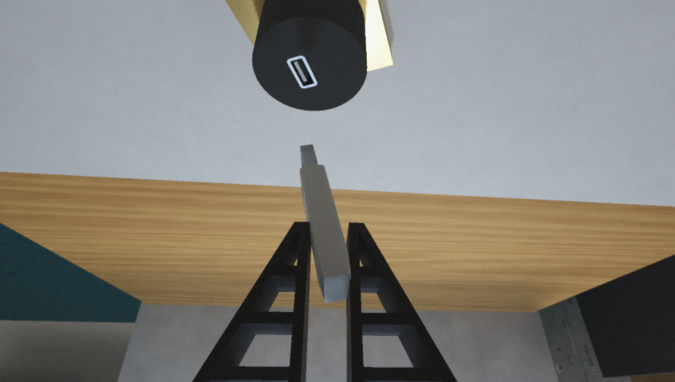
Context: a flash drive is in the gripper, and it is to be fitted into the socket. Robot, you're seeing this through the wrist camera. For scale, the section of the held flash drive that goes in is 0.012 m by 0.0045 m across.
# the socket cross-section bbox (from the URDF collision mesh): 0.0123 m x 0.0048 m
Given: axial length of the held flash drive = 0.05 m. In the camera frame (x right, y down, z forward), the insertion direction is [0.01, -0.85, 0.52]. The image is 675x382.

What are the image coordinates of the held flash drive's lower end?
(307, 158)
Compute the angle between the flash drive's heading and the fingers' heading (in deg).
17.9
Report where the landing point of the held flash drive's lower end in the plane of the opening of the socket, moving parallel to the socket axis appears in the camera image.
(312, 89)
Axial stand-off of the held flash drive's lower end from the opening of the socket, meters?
0.0339 m
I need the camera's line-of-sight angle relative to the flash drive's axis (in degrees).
41.2
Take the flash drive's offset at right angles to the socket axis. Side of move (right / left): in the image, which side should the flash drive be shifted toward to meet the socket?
Left
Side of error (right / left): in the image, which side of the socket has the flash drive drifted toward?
Right
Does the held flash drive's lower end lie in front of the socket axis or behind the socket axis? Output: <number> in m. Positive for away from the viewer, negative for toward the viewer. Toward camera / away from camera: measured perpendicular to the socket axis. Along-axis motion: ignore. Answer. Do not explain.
0.0076
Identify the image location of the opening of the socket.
(302, 72)
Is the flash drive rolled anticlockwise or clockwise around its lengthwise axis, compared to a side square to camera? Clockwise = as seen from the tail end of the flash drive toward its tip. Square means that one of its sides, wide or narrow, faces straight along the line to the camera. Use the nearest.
Clockwise
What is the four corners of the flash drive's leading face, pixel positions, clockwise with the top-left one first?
(299, 145), (312, 143), (314, 169), (302, 171)
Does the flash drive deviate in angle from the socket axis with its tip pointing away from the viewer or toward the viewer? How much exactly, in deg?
13.7 degrees away
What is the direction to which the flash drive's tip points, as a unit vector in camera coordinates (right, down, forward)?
[-0.21, -0.71, 0.67]
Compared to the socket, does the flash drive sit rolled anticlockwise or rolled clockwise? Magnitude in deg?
20.4 degrees clockwise
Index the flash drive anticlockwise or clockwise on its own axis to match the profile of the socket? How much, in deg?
20.4 degrees anticlockwise
